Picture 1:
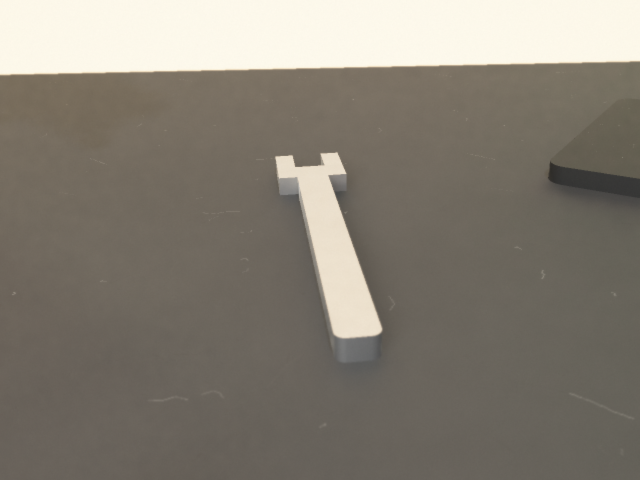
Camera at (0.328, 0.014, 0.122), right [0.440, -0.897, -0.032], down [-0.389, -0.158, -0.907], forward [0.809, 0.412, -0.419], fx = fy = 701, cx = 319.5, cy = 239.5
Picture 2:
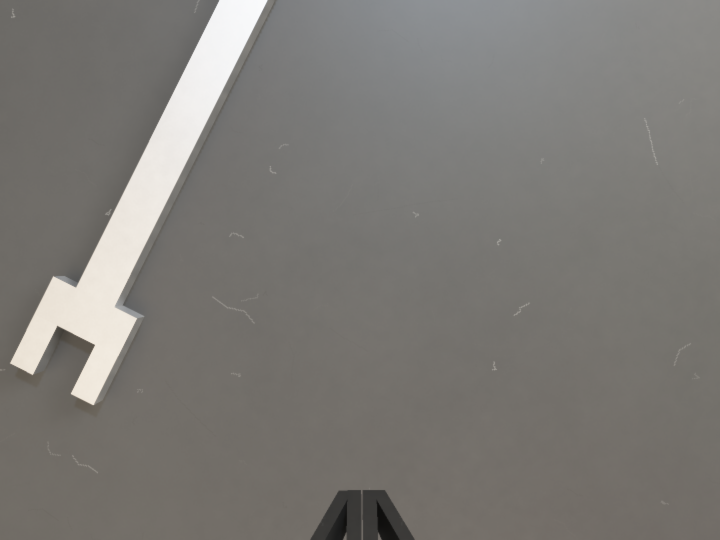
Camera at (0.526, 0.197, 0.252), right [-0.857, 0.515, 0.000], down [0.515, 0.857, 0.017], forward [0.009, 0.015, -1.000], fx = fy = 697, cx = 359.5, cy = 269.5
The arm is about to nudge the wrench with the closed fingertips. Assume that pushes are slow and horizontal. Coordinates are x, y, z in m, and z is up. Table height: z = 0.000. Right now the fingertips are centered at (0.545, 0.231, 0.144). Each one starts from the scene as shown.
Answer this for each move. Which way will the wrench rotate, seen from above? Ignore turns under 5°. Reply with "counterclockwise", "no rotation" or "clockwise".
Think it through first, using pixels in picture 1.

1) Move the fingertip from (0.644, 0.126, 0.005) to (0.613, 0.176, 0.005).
Center of mass: (323, 222)
Path: (404, 171) to (287, 179)
Looking along the push, its line passes 0.055 m right of the center of mass.
Pushing on the right turns it counterclockwise.
Answer: counterclockwise

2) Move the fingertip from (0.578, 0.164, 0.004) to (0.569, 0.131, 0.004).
Center of mass: (323, 222)
Path: (273, 209) to (330, 228)
Looking along the push, its line passes 0.002 m right of the center of mass.
That leaves almost no lever to turn it.
Answer: no rotation
